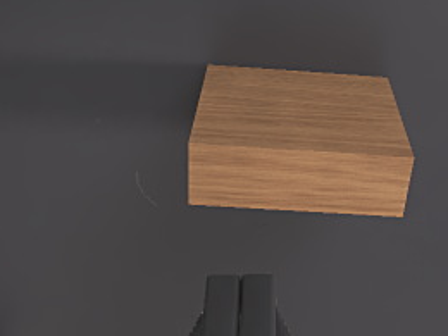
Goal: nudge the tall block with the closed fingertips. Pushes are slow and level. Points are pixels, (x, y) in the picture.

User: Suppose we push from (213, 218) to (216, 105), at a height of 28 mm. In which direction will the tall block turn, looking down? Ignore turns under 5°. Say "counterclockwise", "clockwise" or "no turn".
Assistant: clockwise

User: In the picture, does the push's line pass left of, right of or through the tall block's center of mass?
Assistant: Left of it

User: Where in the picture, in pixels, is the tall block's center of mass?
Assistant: (297, 134)

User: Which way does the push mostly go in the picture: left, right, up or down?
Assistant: up
